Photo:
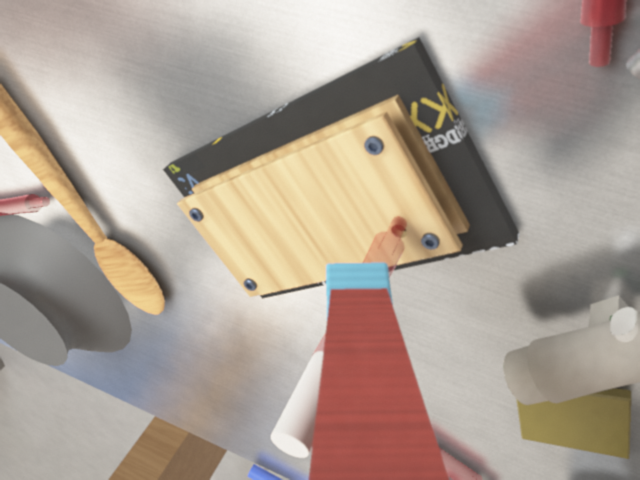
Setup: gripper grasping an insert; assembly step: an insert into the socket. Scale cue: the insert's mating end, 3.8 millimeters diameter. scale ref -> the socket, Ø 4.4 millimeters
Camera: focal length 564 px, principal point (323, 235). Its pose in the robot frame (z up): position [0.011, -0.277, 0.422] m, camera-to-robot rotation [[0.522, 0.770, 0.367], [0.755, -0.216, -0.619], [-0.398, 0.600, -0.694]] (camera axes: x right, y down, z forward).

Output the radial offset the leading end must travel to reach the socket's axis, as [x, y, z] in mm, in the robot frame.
[2.8, -2.0, 0.0]

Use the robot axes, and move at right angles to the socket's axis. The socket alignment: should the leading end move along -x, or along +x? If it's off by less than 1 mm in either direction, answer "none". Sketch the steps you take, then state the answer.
Move right ≈ 0.9 mm, along [0.77, 0.64, 0.00]
Move to the far side ≈ 3.3 mm, along [0.64, -0.77, 0.00]
x: 0.9 × 0.77 + 3.3 × 0.64 = 2.8 mm
Answer: +x

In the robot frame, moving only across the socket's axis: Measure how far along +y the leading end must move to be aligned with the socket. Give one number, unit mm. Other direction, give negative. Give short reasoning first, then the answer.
Move right ≈ 0.9 mm, along [0.77, 0.64, 0.00]
Move to the far side ≈ 3.3 mm, along [0.64, -0.77, 0.00]
y: 0.9 × 0.64 + 3.3 × -0.77 = -2.0 mm
Answer: -2.0

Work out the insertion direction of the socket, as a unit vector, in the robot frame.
[0.00, 0.00, -1.00]

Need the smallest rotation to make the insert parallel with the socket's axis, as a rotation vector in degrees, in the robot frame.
[-1, -2, 0]

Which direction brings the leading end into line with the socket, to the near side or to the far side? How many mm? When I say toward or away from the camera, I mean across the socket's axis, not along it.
3.3 mm to the far side

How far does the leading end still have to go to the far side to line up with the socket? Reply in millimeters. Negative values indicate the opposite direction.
3.3
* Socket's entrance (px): (398, 231)
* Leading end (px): (400, 221)
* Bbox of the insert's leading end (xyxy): [392, 215, 407, 227]
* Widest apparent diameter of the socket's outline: 17 px
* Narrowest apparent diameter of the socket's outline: 12 px
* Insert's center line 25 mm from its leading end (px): (366, 289)
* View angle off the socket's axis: 42°
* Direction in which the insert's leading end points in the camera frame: [0.40, -0.63, 0.66]

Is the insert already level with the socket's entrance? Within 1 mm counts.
Yes
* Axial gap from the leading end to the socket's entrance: 0.2 mm
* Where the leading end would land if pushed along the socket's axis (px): (400, 221)
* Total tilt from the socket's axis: 3°
